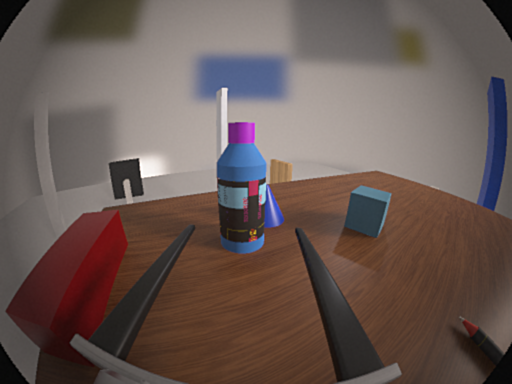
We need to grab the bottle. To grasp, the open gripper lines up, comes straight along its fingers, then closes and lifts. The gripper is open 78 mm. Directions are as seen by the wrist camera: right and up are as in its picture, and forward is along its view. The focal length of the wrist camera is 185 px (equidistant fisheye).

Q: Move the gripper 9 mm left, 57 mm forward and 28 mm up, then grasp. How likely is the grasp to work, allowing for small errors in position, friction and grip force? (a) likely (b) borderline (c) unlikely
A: b

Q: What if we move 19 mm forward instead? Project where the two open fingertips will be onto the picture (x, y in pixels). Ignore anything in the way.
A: [201, 223] and [290, 225]

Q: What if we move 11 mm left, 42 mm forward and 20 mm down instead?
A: [199, 238] and [274, 241]

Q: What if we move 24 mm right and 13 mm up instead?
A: [224, 211] and [324, 212]

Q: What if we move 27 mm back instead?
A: [182, 234] and [303, 238]

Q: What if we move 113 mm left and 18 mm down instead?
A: [99, 235] and [158, 246]

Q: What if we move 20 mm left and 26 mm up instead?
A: [172, 194] and [269, 196]

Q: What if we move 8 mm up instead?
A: [194, 217] and [295, 219]
